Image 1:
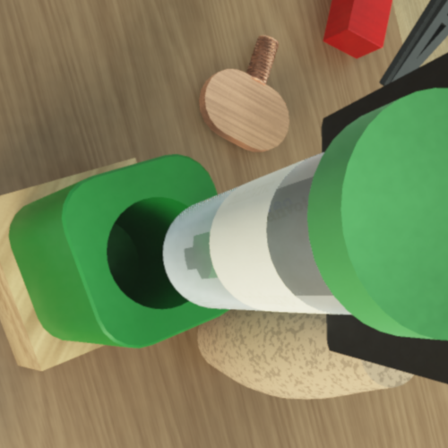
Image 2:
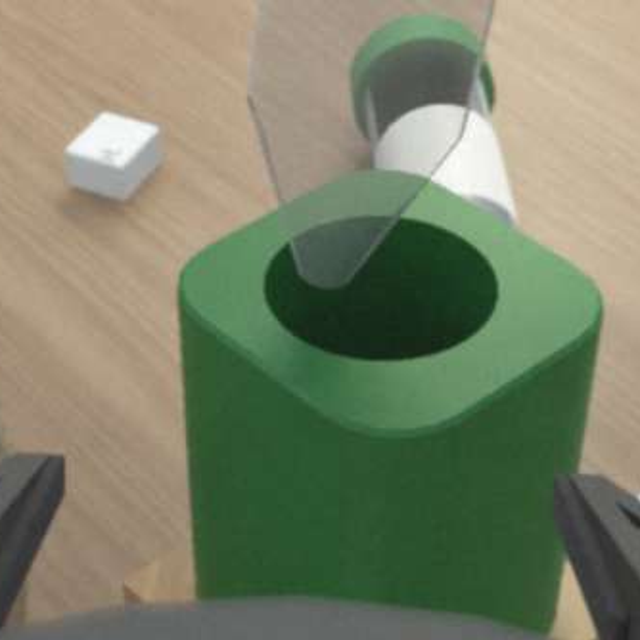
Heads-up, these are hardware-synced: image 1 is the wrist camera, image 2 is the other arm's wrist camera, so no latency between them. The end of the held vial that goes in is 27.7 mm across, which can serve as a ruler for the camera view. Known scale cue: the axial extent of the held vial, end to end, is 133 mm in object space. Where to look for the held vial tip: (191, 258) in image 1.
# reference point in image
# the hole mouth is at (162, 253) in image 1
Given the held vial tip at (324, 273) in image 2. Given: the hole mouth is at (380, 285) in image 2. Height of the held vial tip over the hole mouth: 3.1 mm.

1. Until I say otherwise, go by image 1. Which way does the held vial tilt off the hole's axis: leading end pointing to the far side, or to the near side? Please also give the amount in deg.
Far side, 9.6°
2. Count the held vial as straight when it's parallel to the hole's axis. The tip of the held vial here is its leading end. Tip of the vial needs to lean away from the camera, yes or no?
No
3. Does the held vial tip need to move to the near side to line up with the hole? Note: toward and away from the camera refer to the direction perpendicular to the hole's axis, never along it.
Yes
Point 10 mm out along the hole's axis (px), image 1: (176, 250)
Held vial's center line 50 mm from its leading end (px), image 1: (249, 248)
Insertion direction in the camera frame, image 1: [-0.57, 0.04, 0.82]
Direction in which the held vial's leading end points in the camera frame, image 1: [-0.42, 0.03, 0.91]
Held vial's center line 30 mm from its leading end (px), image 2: (363, 69)
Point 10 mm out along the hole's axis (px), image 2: (383, 224)
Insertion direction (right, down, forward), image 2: [0.00, 0.70, 0.71]
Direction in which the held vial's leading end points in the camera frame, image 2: [-0.15, 0.75, 0.65]
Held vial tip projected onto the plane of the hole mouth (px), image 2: (324, 292)
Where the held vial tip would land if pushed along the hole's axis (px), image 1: (187, 258)
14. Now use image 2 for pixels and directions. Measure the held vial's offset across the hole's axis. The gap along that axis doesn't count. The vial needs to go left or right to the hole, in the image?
Right
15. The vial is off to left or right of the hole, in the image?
Left
